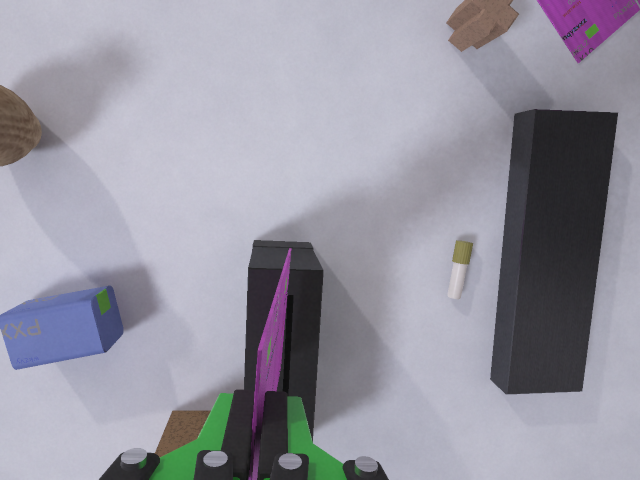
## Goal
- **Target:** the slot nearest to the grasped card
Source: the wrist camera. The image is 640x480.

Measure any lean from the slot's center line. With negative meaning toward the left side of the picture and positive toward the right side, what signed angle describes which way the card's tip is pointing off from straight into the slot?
+7°
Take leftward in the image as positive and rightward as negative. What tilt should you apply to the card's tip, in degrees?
7°
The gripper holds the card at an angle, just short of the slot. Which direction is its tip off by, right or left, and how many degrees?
Right, 7 degrees
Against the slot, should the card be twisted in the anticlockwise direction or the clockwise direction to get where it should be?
anticlockwise
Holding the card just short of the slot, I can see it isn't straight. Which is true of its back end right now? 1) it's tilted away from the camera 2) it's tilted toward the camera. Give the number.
1
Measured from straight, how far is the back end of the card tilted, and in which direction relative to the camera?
4°, away from the camera
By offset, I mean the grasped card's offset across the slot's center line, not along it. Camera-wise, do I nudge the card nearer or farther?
farther
